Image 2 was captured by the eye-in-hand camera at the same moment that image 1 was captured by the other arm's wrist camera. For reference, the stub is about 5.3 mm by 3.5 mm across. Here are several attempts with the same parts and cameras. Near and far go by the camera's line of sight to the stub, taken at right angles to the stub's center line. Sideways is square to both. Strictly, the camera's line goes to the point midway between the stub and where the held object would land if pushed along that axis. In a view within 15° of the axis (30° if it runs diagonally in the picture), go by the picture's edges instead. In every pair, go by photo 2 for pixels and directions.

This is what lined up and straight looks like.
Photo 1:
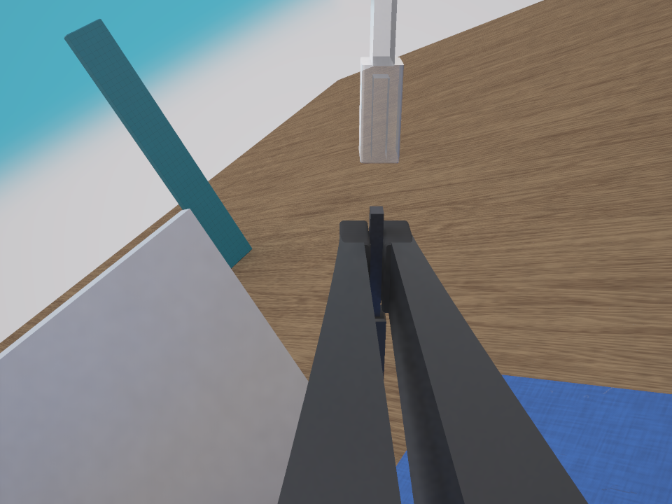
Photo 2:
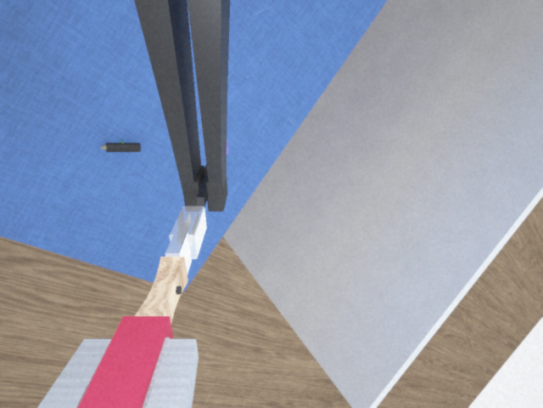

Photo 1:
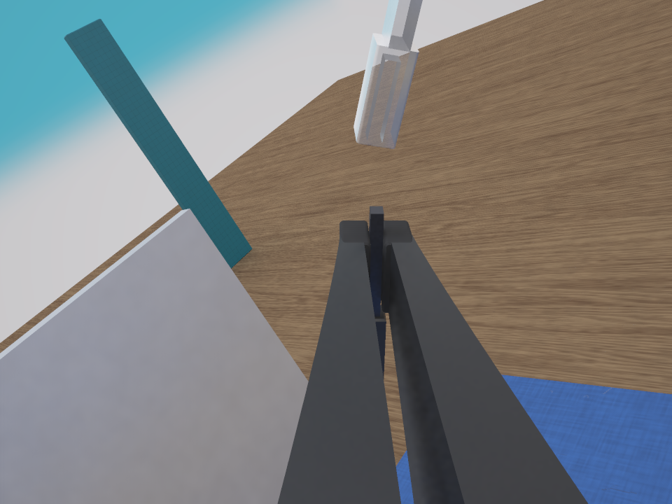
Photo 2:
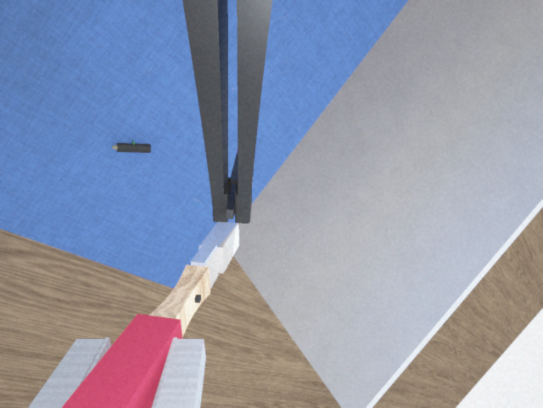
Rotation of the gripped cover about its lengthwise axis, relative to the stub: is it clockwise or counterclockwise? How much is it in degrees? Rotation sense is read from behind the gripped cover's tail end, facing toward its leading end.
3 degrees counterclockwise
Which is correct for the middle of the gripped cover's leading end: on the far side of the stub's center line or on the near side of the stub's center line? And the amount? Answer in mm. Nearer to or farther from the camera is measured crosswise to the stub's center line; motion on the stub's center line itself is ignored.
1.4 mm to the near side
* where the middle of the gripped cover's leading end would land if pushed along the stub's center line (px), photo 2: (232, 212)
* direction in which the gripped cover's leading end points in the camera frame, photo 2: [0.17, -0.35, 0.92]

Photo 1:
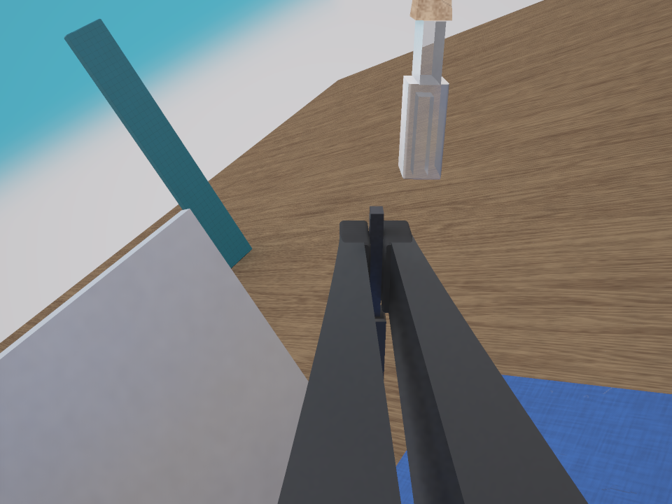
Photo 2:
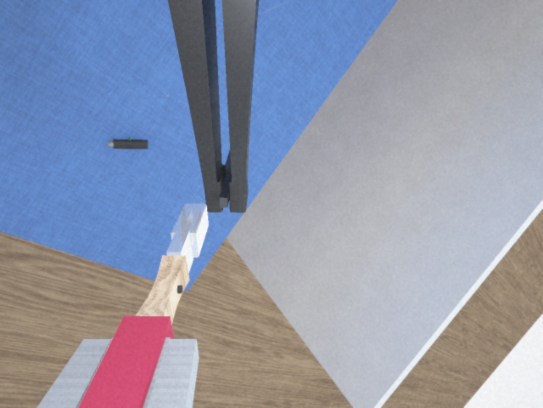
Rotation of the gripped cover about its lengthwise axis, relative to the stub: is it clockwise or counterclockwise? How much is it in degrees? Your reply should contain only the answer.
1 degree counterclockwise
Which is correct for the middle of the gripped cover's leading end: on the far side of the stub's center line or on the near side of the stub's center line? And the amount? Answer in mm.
4.3 mm to the far side
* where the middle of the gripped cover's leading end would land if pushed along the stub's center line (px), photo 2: (200, 204)
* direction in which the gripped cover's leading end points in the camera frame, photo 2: [0.01, -0.47, 0.88]

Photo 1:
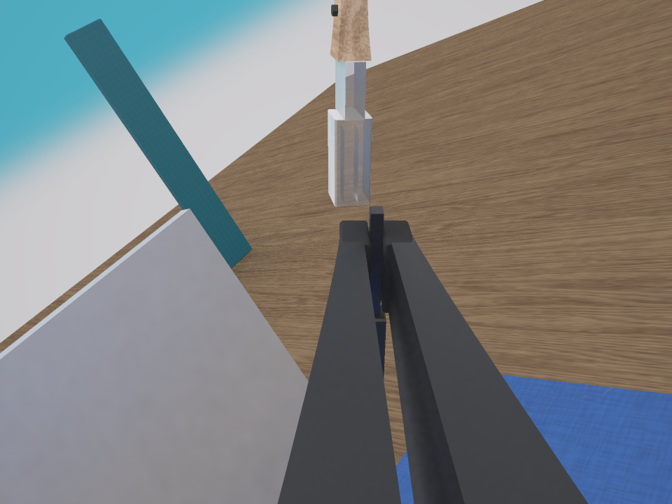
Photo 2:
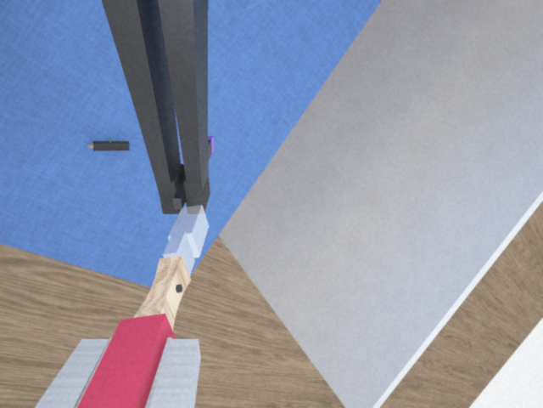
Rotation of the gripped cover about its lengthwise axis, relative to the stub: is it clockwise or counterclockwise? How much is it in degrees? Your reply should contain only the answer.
10 degrees counterclockwise
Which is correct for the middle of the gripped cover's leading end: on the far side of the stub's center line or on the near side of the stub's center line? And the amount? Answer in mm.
2.4 mm to the far side
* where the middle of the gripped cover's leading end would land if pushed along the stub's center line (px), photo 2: (195, 216)
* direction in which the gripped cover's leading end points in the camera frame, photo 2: [0.00, -0.46, 0.89]
